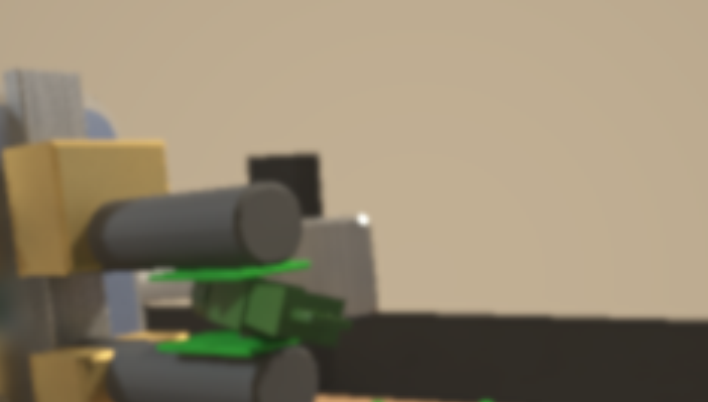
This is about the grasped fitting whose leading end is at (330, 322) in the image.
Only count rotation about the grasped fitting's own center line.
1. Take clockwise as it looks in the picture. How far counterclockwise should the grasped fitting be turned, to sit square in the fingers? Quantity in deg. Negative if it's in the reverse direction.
+19
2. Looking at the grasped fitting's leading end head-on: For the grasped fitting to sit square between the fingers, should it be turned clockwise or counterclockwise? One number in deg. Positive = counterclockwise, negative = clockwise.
+19
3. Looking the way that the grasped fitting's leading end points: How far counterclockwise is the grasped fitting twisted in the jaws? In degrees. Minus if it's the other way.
+19
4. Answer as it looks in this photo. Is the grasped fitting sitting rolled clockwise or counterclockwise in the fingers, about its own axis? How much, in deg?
clockwise, 19 degrees
